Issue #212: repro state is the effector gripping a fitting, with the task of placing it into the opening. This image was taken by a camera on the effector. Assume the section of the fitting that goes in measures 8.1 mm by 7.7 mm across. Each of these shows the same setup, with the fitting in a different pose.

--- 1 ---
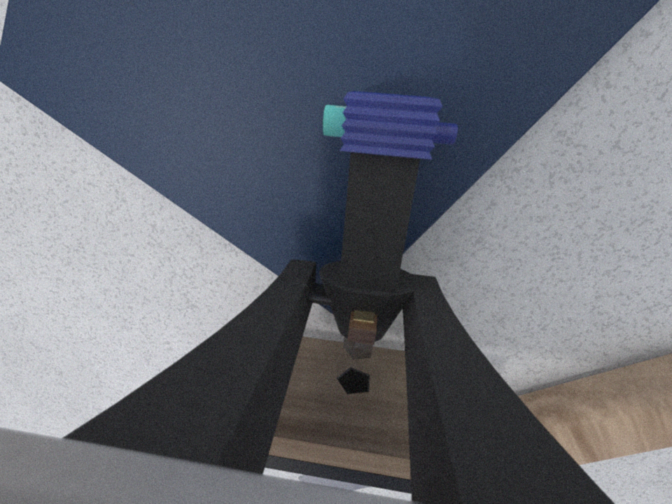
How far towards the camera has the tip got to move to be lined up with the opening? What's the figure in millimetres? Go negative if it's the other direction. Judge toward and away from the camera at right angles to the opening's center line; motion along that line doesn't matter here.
0.0

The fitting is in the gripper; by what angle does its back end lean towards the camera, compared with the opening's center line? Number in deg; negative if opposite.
0.0

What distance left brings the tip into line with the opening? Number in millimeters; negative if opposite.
0.0

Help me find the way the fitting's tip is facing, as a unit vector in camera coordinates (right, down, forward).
[-0.07, 0.89, 0.45]

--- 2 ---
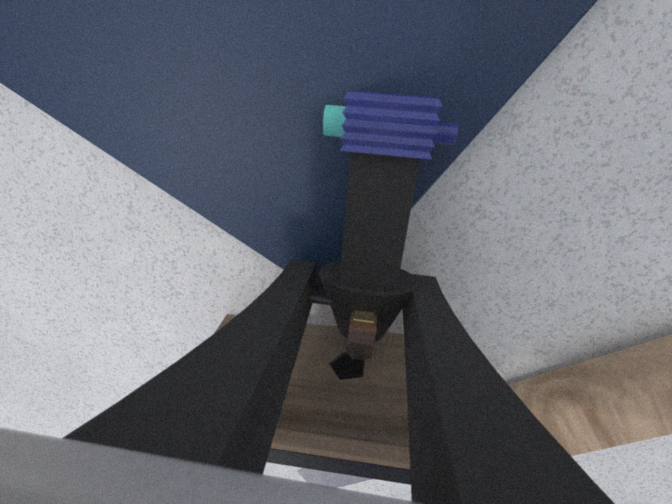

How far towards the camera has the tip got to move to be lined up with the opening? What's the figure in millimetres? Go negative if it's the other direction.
3.2

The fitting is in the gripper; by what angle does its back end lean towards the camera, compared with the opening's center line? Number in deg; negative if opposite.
-0.8

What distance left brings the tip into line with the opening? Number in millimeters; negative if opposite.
2.5

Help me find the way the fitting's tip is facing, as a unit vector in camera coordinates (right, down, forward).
[-0.07, 0.89, 0.45]

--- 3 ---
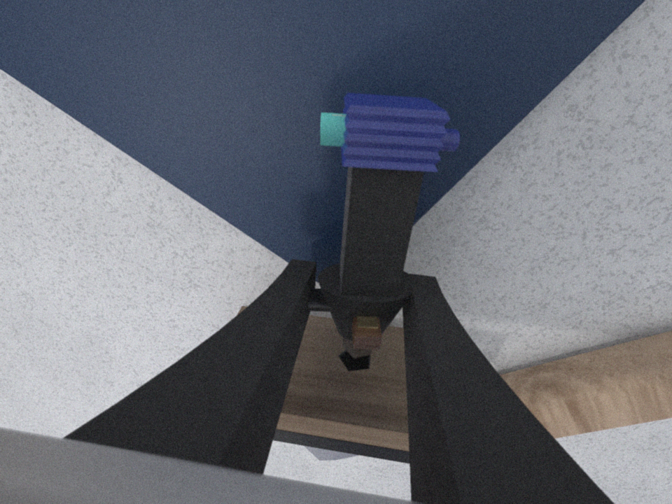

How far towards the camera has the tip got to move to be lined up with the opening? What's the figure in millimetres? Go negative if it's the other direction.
-2.2

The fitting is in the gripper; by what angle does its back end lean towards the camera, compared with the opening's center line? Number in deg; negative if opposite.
0.7

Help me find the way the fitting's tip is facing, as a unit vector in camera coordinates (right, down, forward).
[-0.06, 0.84, 0.54]

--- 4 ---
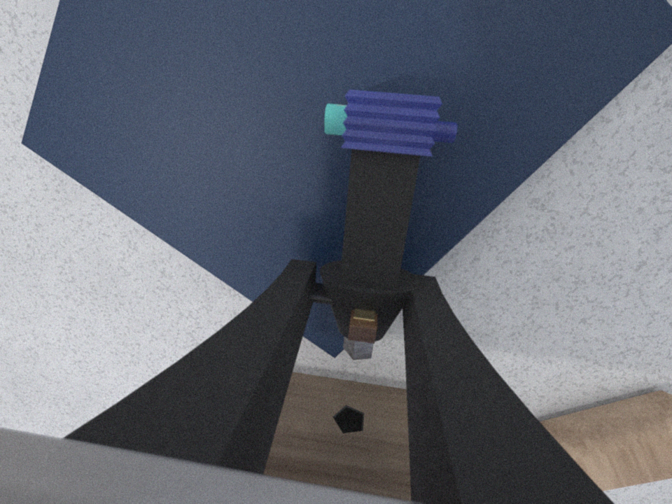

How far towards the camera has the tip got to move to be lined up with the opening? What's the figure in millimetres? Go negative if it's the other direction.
-0.3

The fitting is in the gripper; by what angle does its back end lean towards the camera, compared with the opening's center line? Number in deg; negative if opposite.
-0.1

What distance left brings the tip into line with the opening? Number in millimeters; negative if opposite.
0.0

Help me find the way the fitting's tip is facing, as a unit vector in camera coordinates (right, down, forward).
[-0.07, 0.90, 0.43]
